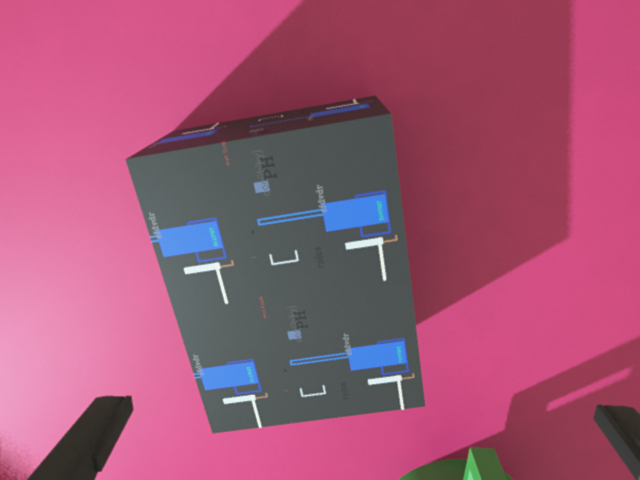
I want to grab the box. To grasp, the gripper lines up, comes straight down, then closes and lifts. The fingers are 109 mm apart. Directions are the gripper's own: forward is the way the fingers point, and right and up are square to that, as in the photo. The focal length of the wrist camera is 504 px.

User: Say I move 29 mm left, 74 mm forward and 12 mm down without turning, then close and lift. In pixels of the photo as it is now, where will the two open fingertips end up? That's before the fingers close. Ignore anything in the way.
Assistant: (131, 298) and (416, 303)

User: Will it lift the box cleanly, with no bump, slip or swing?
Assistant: Yes

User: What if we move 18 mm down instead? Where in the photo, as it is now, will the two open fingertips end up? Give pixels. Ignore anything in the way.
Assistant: (141, 458) and (577, 467)

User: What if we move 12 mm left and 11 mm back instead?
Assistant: (58, 434) and (561, 444)

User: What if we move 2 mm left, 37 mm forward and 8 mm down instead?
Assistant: (171, 342) and (521, 348)

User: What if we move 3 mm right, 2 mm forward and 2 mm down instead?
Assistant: (148, 403) and (598, 411)

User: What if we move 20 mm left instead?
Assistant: (48, 400) and (508, 409)

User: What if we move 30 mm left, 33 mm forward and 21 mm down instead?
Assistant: (85, 382) and (432, 389)
